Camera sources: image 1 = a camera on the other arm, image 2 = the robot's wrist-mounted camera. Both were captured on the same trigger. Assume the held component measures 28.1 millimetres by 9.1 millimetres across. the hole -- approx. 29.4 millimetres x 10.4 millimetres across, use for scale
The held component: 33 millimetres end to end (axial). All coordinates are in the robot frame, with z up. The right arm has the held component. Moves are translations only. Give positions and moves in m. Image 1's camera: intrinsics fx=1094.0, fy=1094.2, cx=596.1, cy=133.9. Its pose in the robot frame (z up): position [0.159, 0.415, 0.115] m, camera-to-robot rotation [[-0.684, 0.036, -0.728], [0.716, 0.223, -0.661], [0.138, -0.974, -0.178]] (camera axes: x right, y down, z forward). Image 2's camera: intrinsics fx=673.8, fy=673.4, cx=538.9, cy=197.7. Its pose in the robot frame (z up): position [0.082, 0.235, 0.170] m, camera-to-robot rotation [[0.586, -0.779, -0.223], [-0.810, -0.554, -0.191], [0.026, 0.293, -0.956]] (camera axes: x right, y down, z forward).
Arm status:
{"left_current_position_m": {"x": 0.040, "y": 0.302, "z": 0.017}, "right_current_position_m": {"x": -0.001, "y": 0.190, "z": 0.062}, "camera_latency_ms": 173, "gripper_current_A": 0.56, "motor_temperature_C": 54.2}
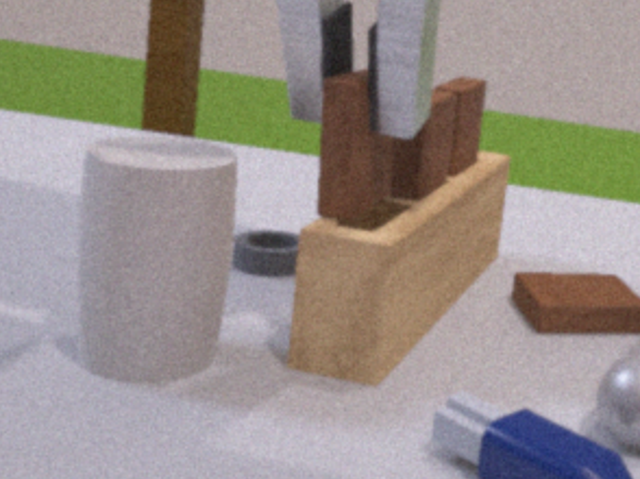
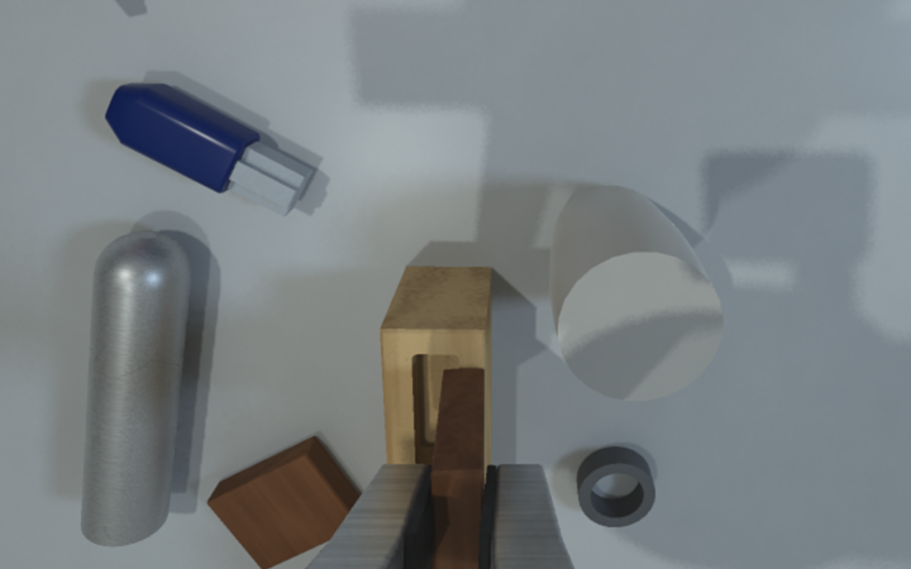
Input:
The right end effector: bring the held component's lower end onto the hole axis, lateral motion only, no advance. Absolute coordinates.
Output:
{"x": -0.003, "y": 0.196, "z": 0.062}

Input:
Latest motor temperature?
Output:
54.2 C

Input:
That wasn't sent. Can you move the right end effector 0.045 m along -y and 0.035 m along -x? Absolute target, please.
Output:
{"x": -0.036, "y": 0.145, "z": 0.062}
